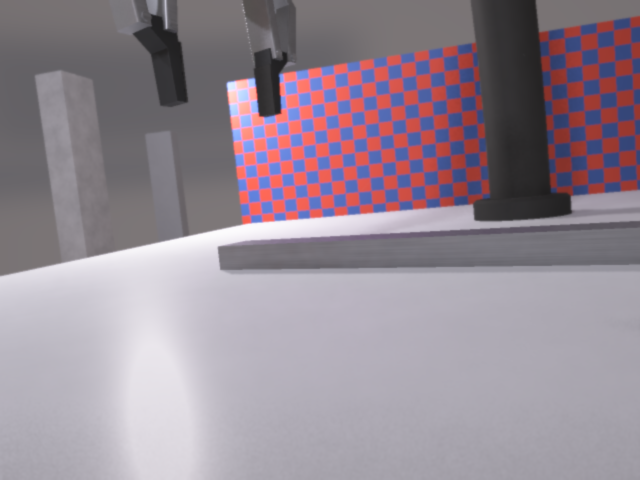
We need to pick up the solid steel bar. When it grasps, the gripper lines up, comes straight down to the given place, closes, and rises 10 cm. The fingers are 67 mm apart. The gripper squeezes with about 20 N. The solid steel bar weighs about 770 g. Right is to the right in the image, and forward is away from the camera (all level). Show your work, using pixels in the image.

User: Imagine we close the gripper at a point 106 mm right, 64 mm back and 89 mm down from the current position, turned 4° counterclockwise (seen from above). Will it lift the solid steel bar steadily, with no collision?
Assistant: Open fingertips: (438, 281) and (479, 255)
Their height above the table: 3 mm
Way in: a finger hits the solid steel bar at (465, 231).
Answer: No.
